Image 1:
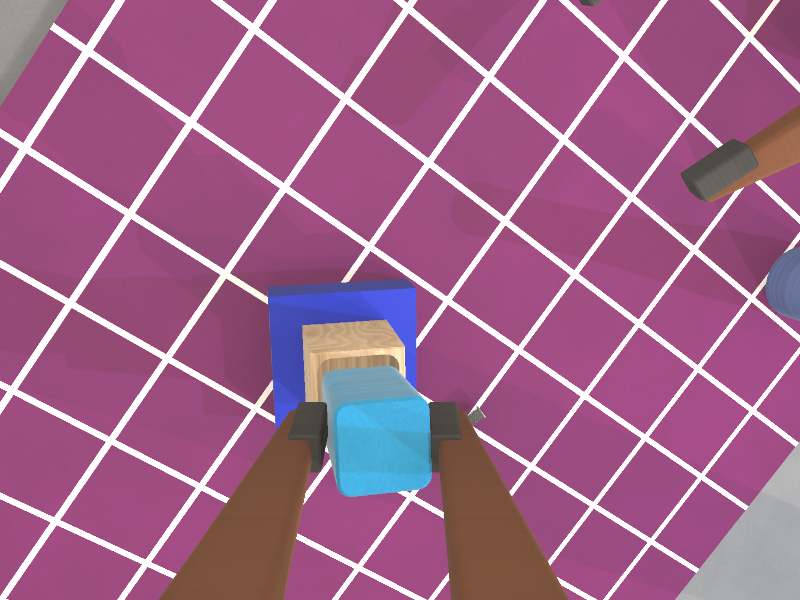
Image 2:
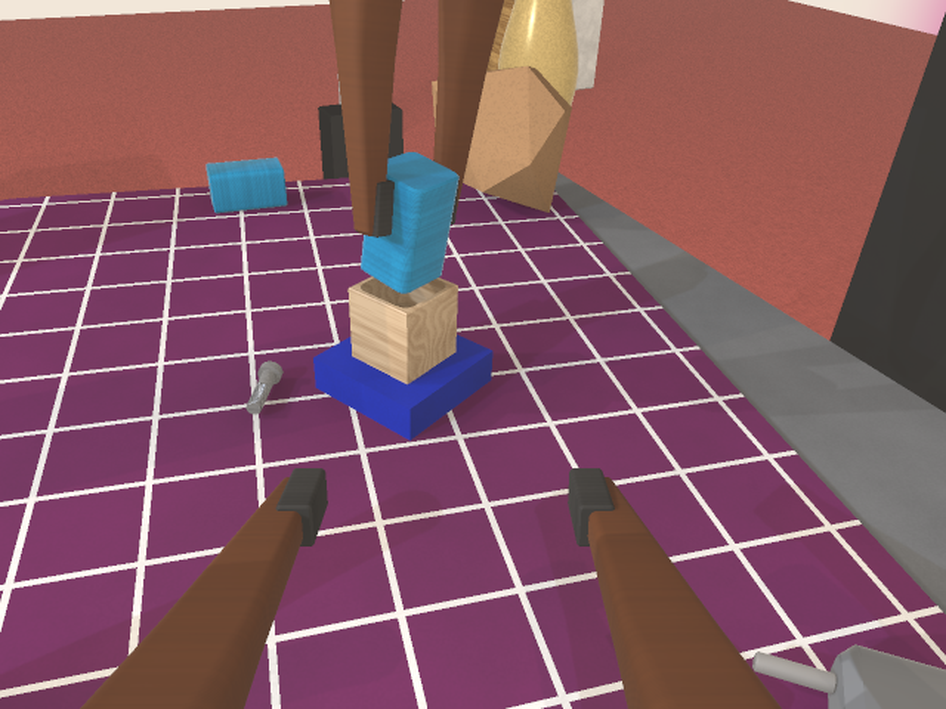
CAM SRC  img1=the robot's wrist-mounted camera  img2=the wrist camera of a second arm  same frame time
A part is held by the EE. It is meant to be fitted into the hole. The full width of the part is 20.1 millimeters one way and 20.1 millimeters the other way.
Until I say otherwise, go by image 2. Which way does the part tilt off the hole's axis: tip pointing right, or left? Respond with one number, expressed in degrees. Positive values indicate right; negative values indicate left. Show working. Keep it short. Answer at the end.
Tip at [401, 271]
30 mm back along its center line: [413, 186]
If it were straight, that would be at [400, 182]
The difference has a component of 13.3 px right
At about 3.39 px/mm, that's 13.3 / 3.39 = 3.9 mm
Its back end leans asin(3.9 / 30) = 7° that way, so its tip points left
=> -7
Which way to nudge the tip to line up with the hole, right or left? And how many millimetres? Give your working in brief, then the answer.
Tip at [401, 271], hole at [403, 286]
Gap along the axis ≈ 4.8 mm
Pushed straight in, it lands at [401, 285]
Its miss has a component of 2.1 px left
Scale that way ≈ 3.12 px/mm
Offset = 2.1 / 3.12 = 0.7 mm
=> 0.7 mm right
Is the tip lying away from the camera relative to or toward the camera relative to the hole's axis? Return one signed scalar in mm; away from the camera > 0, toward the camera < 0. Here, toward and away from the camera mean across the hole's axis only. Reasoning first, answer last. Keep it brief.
Image 2: tip at [401, 271], hole at [403, 286]
Image 1: tip at [362, 405], hole at [359, 395]
Let g be the gap along the axis, d the offset away from image 2's camera, and s the offset to the right in image 2
s ≈ -0.7 mm
In image 2 it looks 4.5 mm out along the axis: 0.87 g + 0.48 d = 4.5
In image 1 it looks -0.3 mm across the axis (right is positive): -0.92 d - 0.39 s = -0.3
Solving: g = 4.8 mm, d = 0.6 mm
=> 0.6
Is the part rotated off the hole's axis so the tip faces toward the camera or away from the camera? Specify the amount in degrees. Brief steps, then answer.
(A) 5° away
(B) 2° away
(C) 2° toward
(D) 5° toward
If it were straight, the part would be seen about 62° from end-on
It's seen about 57° from end-on
Its back end leans 62 - 57 = 5° toward the camera, so its tip points away from the camera
=> A
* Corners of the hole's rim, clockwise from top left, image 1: [316, 359], [399, 353], [400, 429], [319, 437]
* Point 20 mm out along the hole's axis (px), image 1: [372, 427]
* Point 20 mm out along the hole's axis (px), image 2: [402, 228]
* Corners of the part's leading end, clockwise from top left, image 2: [359, 268], [399, 249], [442, 275], [403, 295]
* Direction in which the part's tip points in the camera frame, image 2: [-0.18, 0.77, 0.61]
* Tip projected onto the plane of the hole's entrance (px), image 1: [359, 398]
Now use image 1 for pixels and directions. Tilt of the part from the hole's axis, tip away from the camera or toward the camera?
Away
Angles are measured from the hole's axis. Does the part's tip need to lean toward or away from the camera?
It needs to lean toward the camera.
